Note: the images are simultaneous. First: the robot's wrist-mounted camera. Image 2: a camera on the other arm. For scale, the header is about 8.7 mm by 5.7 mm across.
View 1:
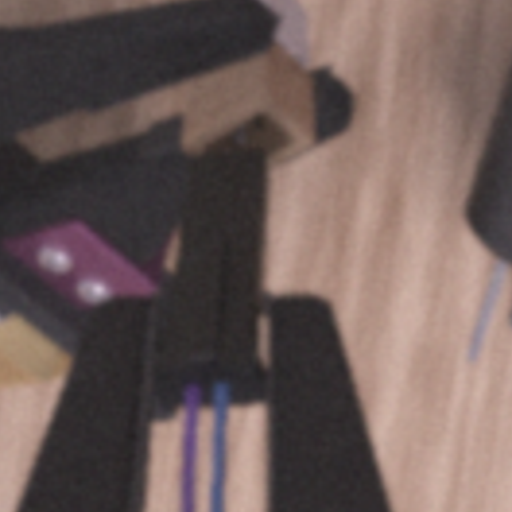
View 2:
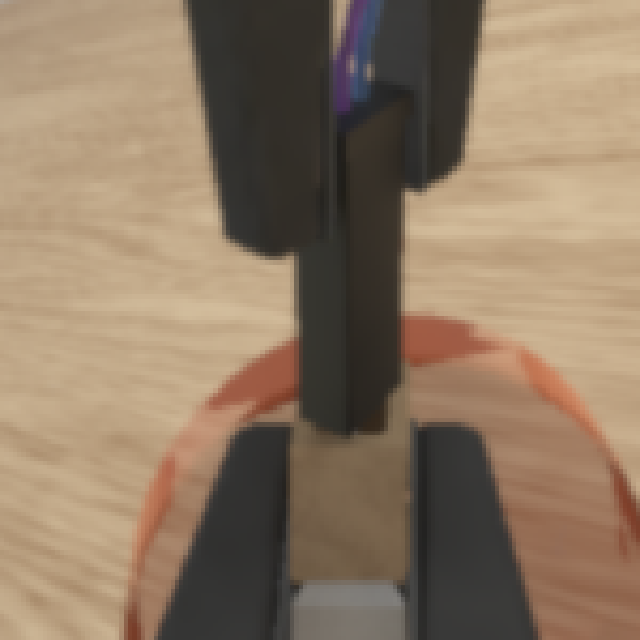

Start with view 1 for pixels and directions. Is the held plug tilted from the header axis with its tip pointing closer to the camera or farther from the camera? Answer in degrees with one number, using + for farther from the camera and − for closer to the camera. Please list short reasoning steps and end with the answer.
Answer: If it were straight, the held plug would be seen about 45° from end-on
It's seen about 48° from end-on
Its back end leans 48 - 45 = 3° farther from the camera, so its tip points closer to the camera
Answer: -3
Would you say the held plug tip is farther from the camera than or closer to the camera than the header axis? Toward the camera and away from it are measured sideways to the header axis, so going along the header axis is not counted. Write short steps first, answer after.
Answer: View 1: tip at (230, 165), header at (248, 145)
View 2: tip at (351, 401), header at (353, 400)
Let g be the gap along the axis, d the offset away from view 1's camera, and s the offset to the right in view 1
s ≈ -1.8 mm
In view 1 it looks 2.0 mm out along the axis: 0.7 g + 0.71 d + 0.01 s = 2.0
In view 2 it looks -0.1 mm out along the axis: 0.86 g - 0.36 d + 0.37 s = -0.1
Solving: g = 1.3 mm, d = 1.6 mm
Answer: Farther
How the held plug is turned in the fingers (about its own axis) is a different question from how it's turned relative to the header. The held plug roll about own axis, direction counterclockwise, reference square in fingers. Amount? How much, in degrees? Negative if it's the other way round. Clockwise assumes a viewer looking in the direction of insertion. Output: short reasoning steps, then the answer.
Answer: Across its tip, its midline runs from (194, 168) to (267, 162)
Square in the fingers, that would run from (193, 164) to (268, 166)
So it's rolled about 9° counterclockwise
Answer: +9
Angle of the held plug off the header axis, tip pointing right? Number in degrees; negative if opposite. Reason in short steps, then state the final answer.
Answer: Tip at (230, 165)
20 mm back along its center line: (213, 344)
If it were straight, that would be at (225, 338)
The difference has a component of 12.0 px left
At about 11.15 px/mm, that's 12.0 / 11.15 = 1.1 mm
Its back end leans asin(1.1 / 20) = 3° that way, so its tip points right
Answer: +3
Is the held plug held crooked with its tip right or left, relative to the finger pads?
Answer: Right
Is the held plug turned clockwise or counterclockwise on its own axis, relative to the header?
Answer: Clockwise
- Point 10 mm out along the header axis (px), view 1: (247, 221)
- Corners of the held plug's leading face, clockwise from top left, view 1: (189, 151), (264, 145), (271, 179), (198, 185)
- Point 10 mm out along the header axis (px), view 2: (353, 277)
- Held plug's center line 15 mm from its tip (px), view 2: (350, 216)
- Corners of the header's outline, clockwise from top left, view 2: (322, 369), (392, 370), (388, 434), (311, 433)
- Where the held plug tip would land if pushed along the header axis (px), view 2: (351, 418)
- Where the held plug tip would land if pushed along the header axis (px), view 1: (231, 155)
